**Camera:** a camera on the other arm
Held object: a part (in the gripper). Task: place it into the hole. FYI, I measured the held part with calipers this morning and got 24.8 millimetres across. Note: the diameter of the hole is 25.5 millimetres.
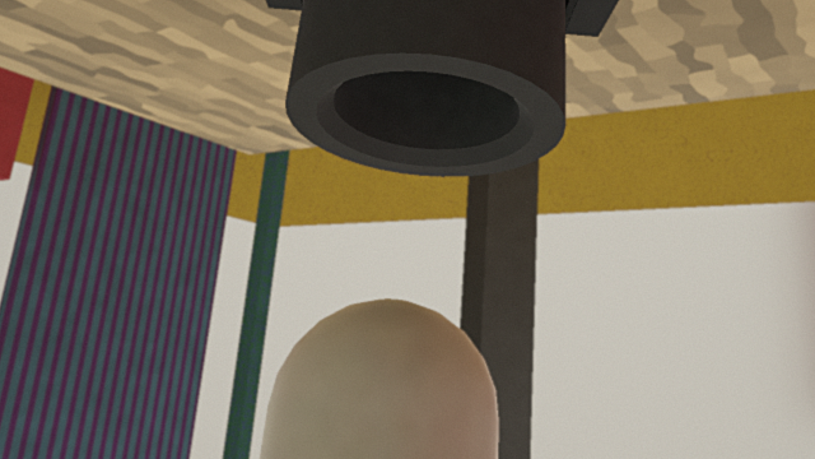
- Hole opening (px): x=425, y=124
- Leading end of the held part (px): x=394, y=303
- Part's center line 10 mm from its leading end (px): x=385, y=395
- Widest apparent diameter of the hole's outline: 189 px
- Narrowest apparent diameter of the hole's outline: 80 px
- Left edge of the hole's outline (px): x=331, y=116
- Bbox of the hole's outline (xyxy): [331, 79, 519, 161]
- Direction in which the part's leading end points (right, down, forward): [0.07, -0.89, 0.44]
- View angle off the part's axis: 78 degrees
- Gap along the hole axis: 25.4 mm
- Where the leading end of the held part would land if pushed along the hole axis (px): x=413, y=106
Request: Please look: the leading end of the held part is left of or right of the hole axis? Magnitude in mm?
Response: Left, 1.8 mm
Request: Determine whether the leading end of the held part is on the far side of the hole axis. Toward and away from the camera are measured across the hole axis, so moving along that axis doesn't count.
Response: No
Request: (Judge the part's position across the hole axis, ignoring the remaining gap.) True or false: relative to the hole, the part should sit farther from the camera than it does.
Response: True
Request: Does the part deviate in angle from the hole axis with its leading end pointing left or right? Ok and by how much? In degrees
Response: 0 degrees
